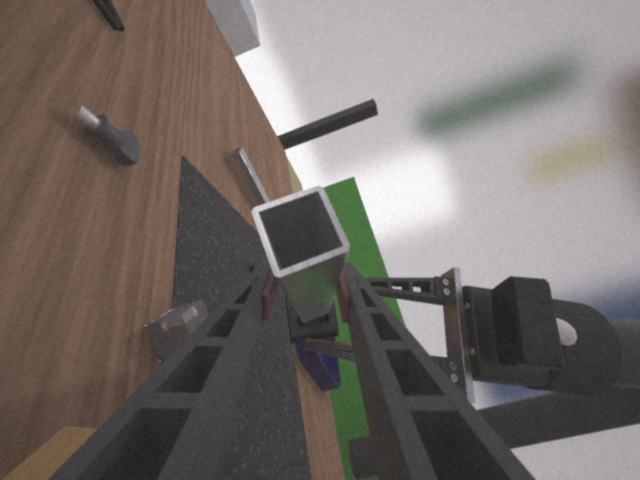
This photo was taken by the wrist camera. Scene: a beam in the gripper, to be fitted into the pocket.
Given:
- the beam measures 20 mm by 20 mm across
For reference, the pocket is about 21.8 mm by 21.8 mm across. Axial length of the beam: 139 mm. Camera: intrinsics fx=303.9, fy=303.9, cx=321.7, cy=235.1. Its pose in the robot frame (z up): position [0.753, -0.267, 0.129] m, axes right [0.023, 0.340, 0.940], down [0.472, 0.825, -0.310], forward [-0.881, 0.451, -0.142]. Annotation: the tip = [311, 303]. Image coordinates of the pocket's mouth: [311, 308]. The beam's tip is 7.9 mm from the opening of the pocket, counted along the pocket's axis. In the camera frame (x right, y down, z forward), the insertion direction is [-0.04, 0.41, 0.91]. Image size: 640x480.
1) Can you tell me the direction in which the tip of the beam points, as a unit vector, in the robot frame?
[-0.66, 0.71, -0.25]
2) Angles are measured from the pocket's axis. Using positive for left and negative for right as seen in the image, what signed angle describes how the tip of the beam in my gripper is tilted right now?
-2°
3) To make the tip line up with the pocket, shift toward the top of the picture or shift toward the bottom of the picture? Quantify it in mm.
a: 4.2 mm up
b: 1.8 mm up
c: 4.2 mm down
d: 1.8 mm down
d
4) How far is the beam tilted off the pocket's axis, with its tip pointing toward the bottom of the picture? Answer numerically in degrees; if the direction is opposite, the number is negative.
-4
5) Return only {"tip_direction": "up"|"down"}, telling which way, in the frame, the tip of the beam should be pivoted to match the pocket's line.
{"tip_direction": "down"}
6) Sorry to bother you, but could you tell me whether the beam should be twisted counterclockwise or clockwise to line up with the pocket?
Clockwise
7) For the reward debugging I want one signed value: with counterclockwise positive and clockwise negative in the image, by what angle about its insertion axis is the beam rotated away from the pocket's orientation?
13°
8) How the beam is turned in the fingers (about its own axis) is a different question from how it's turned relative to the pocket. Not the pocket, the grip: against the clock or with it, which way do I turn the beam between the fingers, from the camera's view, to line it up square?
with
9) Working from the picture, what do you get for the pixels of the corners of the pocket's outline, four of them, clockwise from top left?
[294, 295], [324, 291], [329, 322], [298, 327]
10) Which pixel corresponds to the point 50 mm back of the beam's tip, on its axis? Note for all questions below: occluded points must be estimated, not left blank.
[309, 290]
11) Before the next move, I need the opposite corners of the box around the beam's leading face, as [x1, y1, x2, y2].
[292, 284, 330, 323]
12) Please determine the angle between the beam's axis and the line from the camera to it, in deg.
8°
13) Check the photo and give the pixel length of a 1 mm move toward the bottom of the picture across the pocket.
1.4
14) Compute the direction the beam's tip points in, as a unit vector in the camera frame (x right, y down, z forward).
[-0.01, 0.35, 0.94]
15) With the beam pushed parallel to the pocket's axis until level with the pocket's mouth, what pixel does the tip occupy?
[311, 306]
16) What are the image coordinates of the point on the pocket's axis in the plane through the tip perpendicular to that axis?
[311, 306]
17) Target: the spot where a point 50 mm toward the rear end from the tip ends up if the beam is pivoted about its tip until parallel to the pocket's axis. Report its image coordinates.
[312, 284]
